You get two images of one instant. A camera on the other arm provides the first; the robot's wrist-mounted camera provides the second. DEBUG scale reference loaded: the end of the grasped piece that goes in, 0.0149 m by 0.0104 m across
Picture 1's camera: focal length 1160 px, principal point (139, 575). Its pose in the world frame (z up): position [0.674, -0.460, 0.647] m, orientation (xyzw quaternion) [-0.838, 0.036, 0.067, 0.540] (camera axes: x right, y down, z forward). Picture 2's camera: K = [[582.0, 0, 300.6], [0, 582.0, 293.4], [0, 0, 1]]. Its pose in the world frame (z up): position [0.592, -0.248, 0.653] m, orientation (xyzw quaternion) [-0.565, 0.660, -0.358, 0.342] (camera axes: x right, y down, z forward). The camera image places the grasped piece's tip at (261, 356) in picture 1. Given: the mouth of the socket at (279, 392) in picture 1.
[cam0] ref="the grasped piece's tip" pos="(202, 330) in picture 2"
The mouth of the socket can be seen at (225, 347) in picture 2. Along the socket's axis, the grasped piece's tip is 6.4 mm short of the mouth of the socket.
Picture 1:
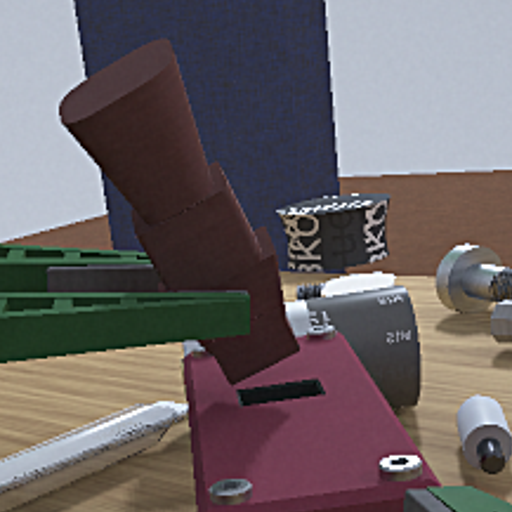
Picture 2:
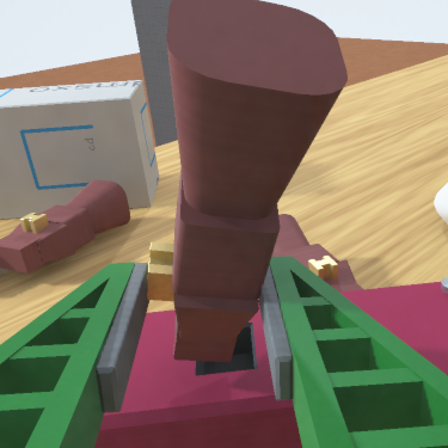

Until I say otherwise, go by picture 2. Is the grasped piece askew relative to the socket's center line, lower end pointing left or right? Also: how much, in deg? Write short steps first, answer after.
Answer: Lower end at (202, 330)
50 mm back along its center line: (246, 101)
If it were straight, that would be at (156, 51)
The difference has a component of 77.0 px right
At about 7.27 px/mm, that's 77.0 / 7.27 = 10.6 mm
Its top leans asin(10.6 / 50) = 12° that way, so its lower end points left
Final answer: 12° left
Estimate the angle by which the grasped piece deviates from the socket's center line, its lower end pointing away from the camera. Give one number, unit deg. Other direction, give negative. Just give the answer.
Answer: +22
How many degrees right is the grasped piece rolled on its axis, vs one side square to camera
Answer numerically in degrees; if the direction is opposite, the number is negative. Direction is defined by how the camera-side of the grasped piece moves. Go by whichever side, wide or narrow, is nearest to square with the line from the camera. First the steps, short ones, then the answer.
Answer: Across its lower end, its midline runs from (175, 328) to (227, 331)
Square to the camera, that would run from (176, 325) to (227, 334)
So it's rolled about 8° right
Final answer: +8
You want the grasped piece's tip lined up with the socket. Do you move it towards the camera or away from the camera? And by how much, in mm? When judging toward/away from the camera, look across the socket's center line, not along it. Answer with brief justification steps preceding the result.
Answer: Picture 2: lower end at (202, 330), socket at (225, 347)
Picture 1: lower end at (261, 356), socket at (279, 392)
Let g be the gap along the axis, d the offset away from picture 2's camera, and s the offset to the right in picture 2
s ≈ -4.1 mm
In picture 2 it looks 3.9 mm out along the axis: 0.82 g + 0.58 d + 0.01 s = 3.9
In picture 1 it looks -2.7 mm across the axis (right is positive): 0.99 d + 0.15 s = -2.7
Solving: g = 6.3 mm, d = -2.1 mm
Final answer: 2.1 mm away
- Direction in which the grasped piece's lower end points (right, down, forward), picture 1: [0.48, 0.67, 0.56]
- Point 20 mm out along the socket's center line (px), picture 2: (213, 259)
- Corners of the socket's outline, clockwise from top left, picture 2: (200, 329), (250, 324), (254, 367), (198, 373)
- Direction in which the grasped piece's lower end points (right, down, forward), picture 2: [-0.24, 0.64, 0.73]
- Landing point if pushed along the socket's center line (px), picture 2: (206, 356)
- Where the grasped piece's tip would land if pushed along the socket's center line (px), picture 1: (265, 388)
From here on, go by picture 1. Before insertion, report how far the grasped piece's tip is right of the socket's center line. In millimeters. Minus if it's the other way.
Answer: -2.7
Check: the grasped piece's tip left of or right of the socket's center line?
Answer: Left
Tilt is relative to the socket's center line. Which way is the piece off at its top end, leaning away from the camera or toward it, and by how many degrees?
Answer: Toward the camera, 16°
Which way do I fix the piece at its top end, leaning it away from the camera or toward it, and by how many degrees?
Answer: Away from the camera, 16°
